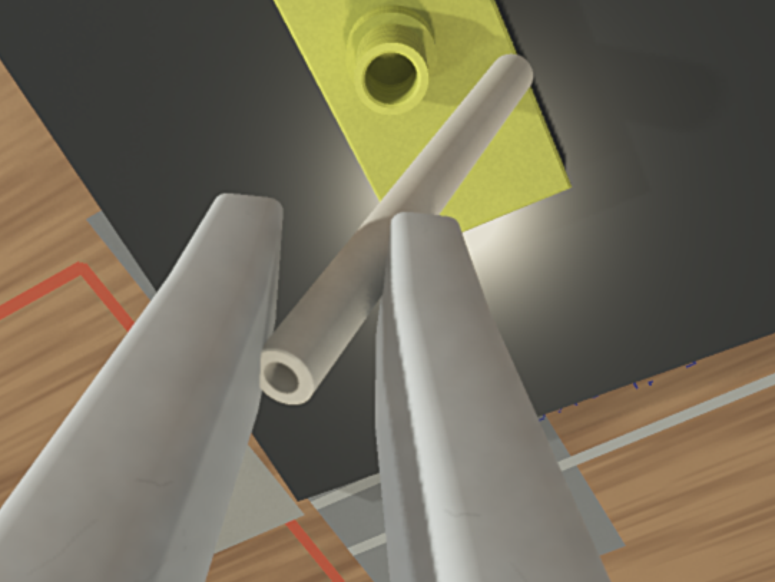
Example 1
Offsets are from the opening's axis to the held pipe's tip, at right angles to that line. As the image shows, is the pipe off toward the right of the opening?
Yes
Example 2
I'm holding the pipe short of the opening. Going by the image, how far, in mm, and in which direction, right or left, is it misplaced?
20.8 mm, right
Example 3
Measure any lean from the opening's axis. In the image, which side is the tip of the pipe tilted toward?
Right
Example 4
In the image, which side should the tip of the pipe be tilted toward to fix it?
Left
